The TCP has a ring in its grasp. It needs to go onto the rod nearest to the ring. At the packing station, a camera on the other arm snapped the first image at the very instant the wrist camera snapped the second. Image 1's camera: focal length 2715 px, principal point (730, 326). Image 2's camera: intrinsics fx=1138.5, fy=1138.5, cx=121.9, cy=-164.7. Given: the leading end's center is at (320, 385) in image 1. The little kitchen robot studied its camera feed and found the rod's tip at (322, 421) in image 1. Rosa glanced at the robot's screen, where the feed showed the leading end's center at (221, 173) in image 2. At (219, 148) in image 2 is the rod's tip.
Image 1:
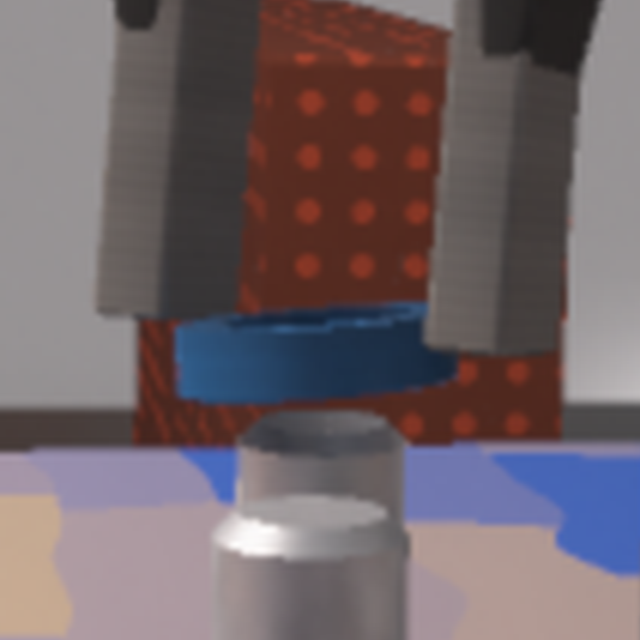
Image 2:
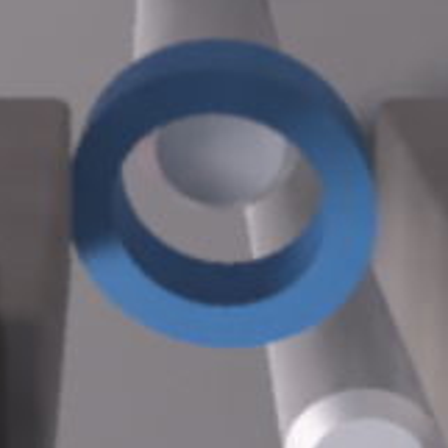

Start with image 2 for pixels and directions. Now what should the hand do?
Swing the ring's tail end 6° right and 2° away from the camera, pivoting on its leading end. Then push it straight on.
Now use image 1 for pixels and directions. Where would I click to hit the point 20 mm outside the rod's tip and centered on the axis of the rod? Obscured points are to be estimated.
(326, 221)
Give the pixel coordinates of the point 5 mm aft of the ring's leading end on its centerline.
(317, 335)
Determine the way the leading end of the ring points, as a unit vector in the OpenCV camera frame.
[0.06, 0.99, 0.09]
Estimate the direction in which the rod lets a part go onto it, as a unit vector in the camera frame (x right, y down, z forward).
[-0.04, 0.99, 0.15]
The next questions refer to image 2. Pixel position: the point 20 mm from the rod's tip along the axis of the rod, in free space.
(236, 277)
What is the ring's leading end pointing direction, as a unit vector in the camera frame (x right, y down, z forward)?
[0.13, -0.23, 0.96]
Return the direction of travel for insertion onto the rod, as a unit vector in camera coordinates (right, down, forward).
[0.01, -0.26, 0.97]
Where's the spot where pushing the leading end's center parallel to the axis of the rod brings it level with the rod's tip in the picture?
(219, 153)
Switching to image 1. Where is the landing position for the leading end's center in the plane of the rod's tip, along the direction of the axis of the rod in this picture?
(320, 421)
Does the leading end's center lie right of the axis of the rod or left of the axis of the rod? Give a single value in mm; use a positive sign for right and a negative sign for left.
-0.2
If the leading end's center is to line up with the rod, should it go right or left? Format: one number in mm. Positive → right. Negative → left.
0.2
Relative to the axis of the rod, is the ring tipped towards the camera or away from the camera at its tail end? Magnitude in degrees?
4° away
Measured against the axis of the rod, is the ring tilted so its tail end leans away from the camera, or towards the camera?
Away
